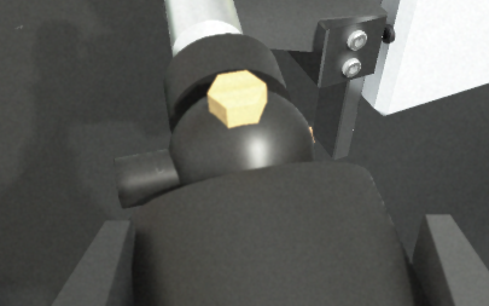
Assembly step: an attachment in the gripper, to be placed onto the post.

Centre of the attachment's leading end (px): (221, 79)
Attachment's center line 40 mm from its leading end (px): (273, 276)
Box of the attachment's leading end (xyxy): [163, 31, 277, 122]
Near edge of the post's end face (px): (206, 37)
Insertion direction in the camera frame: [-0.22, -0.68, 0.70]
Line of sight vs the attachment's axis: 40 degrees
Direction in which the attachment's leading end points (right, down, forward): [-0.24, -0.66, 0.71]
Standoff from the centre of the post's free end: 8 mm
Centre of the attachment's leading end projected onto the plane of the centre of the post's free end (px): (215, 50)
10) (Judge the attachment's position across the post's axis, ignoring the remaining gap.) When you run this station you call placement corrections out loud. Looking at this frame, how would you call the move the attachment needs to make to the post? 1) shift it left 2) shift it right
1
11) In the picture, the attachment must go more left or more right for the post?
More left
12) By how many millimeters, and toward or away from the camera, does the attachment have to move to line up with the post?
2 mm away from the camera.
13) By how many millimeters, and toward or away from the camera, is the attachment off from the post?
2 mm toward the camera.
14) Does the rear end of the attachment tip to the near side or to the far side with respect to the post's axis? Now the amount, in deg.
Near side, 1 degree
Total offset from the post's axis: 2 mm
